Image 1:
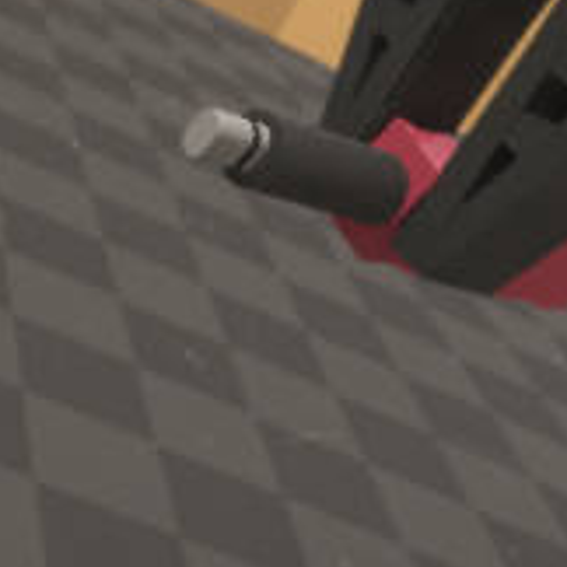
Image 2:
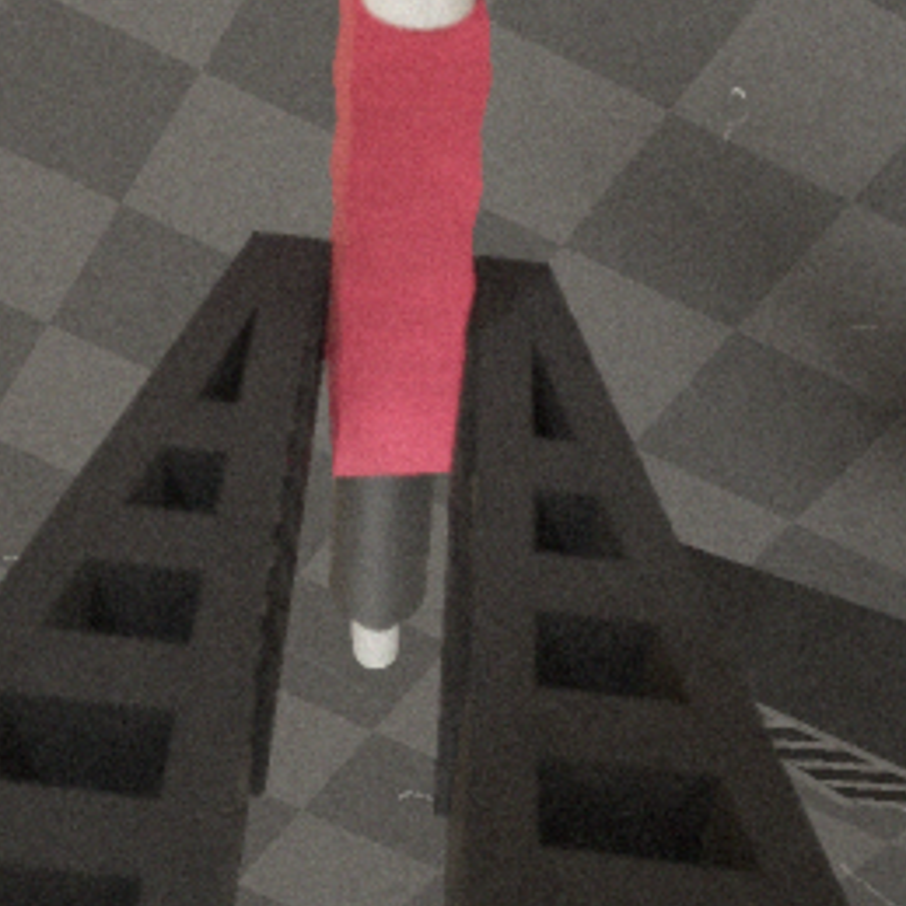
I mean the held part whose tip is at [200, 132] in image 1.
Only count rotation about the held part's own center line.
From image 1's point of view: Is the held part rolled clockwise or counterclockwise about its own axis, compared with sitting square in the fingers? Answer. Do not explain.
Clockwise
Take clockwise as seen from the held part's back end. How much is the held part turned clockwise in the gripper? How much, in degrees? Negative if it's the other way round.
-9.1
